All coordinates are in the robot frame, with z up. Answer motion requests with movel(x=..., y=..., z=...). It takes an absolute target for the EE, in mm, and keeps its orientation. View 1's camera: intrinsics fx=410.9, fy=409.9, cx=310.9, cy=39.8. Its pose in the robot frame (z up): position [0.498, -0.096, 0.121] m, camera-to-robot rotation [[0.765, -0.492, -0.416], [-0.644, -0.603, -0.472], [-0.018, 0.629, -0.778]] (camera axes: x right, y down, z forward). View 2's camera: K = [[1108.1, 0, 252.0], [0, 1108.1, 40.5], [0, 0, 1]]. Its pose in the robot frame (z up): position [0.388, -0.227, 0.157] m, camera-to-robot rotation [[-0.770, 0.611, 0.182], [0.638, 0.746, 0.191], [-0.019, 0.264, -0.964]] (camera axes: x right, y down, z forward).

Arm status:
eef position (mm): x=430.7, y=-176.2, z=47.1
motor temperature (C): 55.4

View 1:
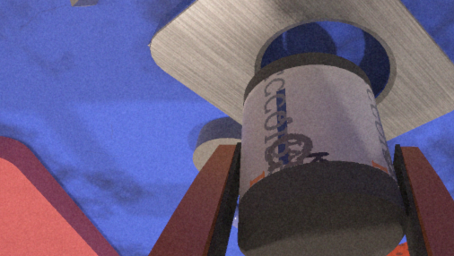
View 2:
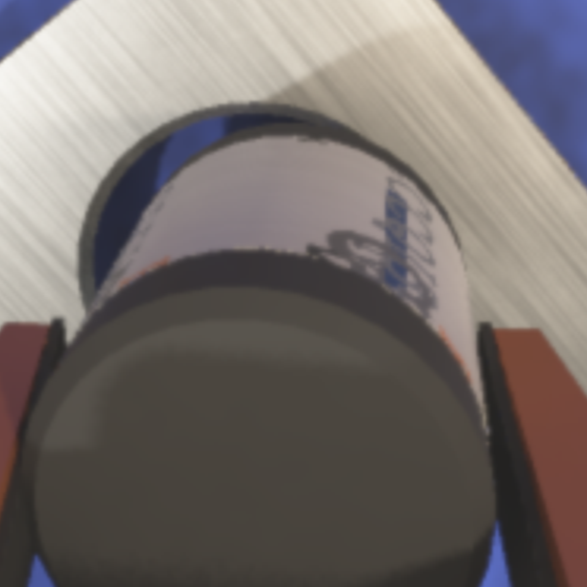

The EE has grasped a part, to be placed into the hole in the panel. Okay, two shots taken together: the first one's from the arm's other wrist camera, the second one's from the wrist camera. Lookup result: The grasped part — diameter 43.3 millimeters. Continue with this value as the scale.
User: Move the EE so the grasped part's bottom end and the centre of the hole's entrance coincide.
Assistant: movel(x=437.2, y=-177.7, z=40.3)
